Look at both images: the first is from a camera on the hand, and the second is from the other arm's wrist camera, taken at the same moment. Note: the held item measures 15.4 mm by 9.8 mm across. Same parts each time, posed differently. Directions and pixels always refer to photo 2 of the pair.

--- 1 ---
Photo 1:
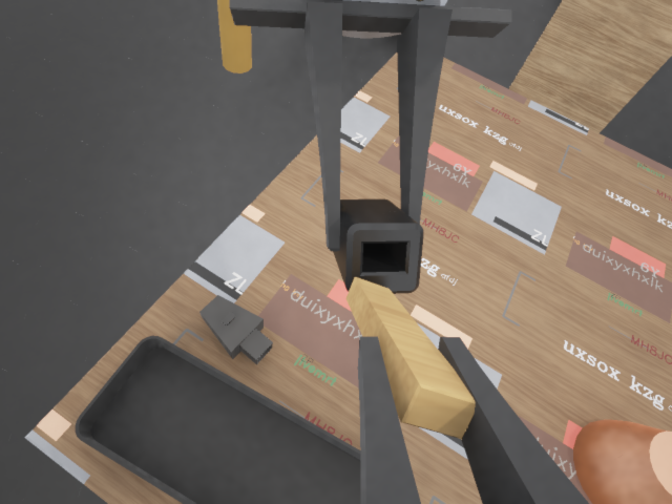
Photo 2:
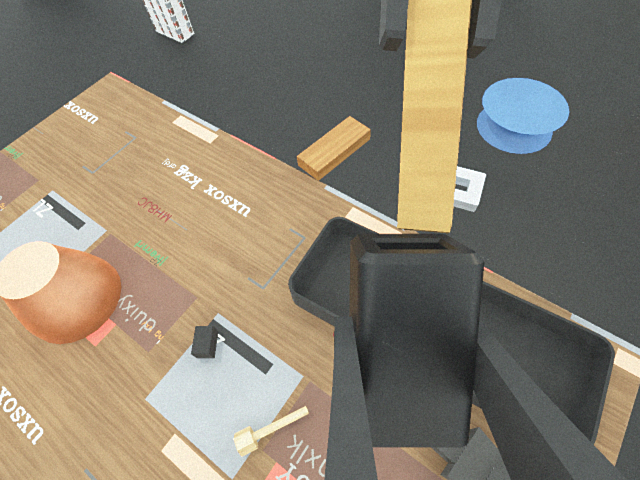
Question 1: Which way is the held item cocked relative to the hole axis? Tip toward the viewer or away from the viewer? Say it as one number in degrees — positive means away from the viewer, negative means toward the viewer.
+5
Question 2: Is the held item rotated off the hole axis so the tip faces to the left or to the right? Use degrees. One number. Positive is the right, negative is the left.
-1
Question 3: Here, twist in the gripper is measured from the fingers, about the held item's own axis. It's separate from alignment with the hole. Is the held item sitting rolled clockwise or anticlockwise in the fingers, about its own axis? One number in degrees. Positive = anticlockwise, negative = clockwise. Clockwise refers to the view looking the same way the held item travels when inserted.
-20
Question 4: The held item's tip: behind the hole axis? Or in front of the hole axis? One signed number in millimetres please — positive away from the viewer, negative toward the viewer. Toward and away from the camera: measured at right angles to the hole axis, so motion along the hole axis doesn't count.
+16
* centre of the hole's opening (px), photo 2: (412, 243)
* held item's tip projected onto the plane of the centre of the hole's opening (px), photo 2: (424, 233)
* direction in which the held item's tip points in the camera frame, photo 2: [0.01, 0.96, 0.28]

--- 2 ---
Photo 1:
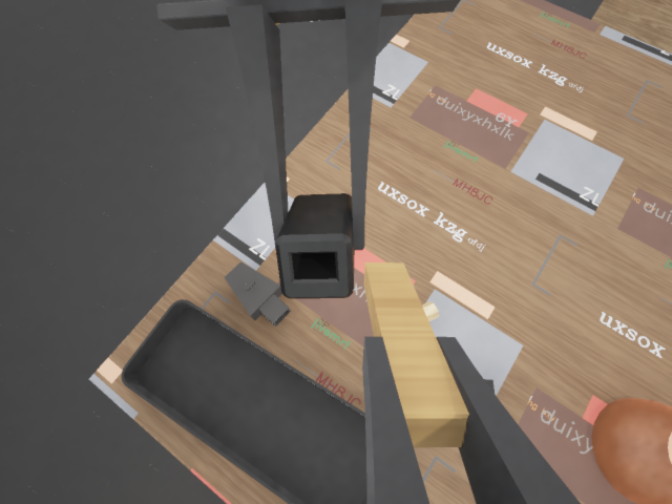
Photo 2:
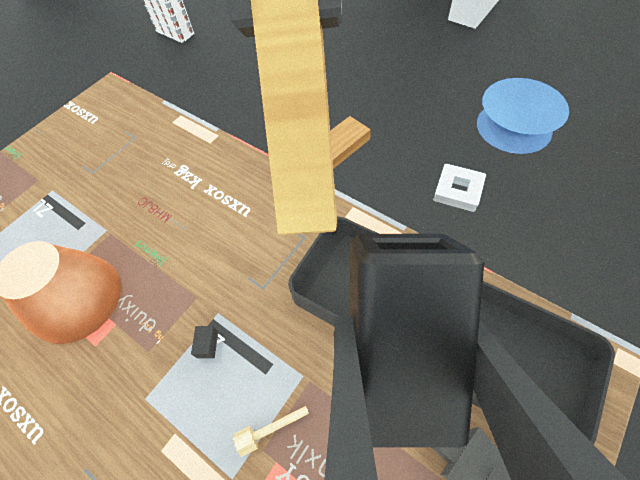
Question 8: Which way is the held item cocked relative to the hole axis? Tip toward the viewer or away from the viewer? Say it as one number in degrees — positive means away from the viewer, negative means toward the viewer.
+4
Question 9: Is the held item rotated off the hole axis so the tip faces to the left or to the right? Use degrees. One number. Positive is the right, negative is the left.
+5
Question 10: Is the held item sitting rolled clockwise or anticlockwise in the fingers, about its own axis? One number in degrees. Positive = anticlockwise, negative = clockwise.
0
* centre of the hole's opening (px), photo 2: (412, 243)
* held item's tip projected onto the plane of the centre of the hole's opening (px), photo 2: (308, 242)
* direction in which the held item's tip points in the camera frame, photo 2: [0.09, 0.96, 0.26]

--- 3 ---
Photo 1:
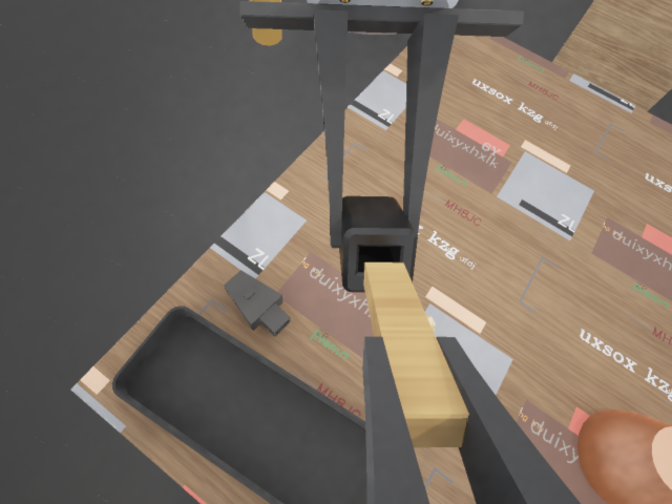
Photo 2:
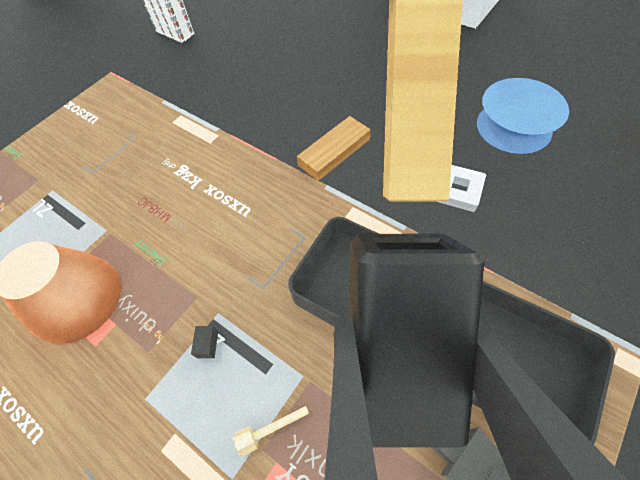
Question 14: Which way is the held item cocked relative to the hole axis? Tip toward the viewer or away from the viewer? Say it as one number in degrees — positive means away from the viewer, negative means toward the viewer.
0
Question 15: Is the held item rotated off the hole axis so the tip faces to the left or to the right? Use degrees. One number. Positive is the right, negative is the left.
0
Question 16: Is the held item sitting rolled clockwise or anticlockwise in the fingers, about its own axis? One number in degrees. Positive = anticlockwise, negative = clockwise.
0
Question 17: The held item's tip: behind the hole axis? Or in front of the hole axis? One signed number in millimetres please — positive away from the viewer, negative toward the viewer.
0
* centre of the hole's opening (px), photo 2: (412, 243)
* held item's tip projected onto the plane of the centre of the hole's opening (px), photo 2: (412, 243)
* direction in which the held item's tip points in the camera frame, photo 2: [0.00, 0.98, 0.20]

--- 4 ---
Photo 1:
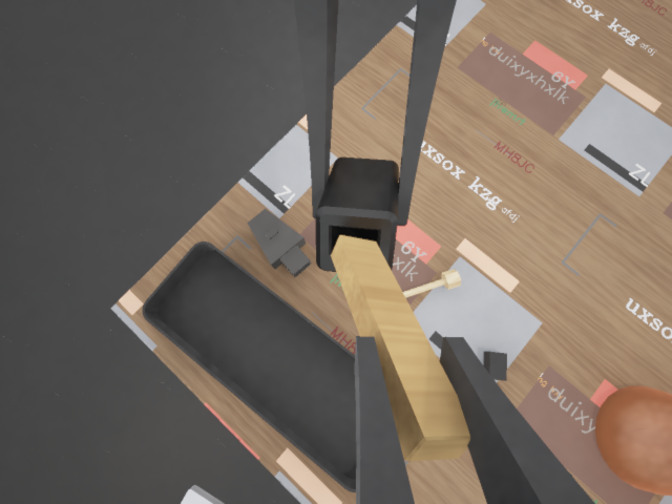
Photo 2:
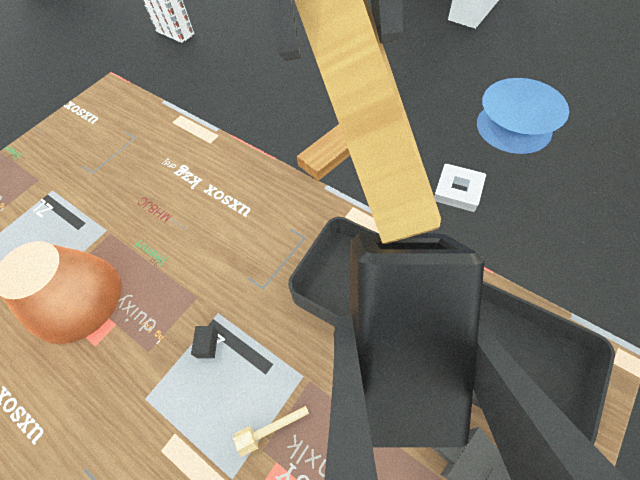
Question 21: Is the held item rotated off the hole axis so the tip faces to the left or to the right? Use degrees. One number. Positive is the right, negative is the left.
+21
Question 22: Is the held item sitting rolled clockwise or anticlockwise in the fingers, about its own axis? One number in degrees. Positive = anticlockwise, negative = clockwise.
-19
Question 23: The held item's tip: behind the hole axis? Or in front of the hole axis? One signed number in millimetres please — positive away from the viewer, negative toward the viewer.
0
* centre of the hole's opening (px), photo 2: (412, 243)
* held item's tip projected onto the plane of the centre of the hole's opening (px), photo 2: (412, 243)
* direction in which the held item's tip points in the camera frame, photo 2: [0.36, 0.92, 0.14]

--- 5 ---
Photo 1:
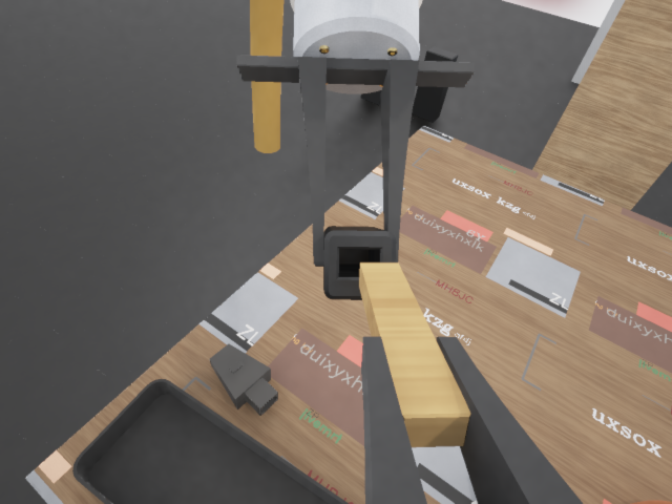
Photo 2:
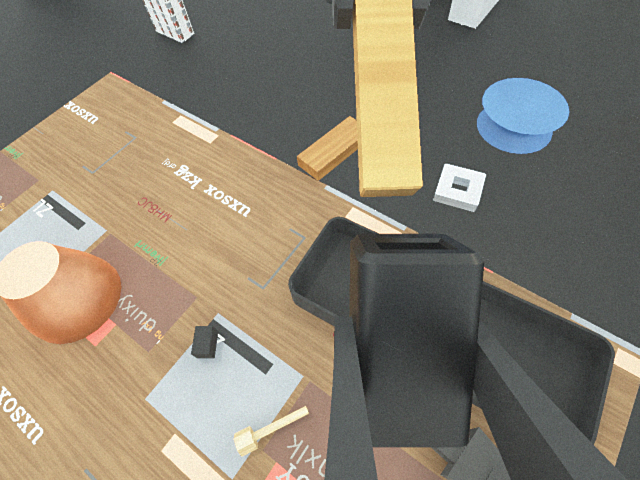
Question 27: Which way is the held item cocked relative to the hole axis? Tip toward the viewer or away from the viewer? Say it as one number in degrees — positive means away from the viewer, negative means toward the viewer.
-16
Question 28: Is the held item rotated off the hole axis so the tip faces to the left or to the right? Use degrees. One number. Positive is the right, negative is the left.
+5
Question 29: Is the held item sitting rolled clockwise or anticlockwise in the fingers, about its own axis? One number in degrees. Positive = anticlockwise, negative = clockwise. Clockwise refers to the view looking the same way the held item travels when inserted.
0
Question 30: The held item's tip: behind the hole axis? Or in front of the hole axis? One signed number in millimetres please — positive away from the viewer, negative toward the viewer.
+1
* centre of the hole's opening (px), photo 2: (412, 243)
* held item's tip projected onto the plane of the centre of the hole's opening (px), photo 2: (388, 241)
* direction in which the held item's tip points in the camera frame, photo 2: [0.03, 0.99, -0.10]
